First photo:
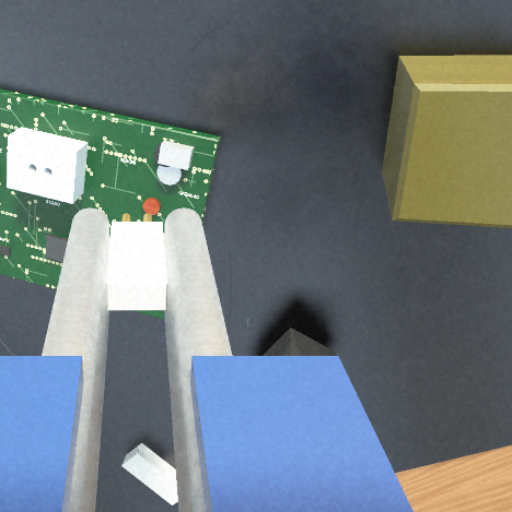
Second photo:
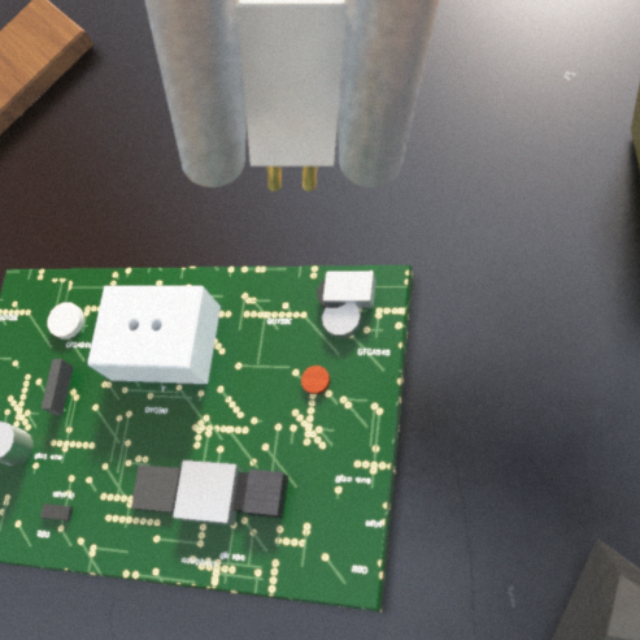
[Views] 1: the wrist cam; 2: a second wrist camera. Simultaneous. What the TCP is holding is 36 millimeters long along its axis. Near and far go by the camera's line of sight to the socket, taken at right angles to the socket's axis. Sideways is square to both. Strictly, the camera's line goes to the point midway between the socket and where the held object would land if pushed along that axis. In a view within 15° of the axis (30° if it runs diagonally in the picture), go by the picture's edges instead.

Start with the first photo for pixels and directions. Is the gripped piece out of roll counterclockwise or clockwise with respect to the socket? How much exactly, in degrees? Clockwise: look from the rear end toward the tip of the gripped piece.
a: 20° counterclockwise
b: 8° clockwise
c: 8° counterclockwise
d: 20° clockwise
c
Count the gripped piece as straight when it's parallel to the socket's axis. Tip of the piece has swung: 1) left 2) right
1
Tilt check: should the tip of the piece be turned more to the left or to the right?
right
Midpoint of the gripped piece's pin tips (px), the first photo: (137, 217)
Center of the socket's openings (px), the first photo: (40, 170)
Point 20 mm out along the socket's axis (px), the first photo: (9, 194)
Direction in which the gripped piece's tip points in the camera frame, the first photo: [0.00, -0.48, 0.88]
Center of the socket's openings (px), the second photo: (144, 325)
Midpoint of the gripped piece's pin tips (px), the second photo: (292, 185)
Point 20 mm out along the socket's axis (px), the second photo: (92, 280)
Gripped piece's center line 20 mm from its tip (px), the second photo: (292, 90)
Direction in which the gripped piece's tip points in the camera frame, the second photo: [0.00, 0.32, 0.95]
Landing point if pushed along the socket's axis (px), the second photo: (340, 282)
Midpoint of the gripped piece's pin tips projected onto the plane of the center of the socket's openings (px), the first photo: (169, 171)
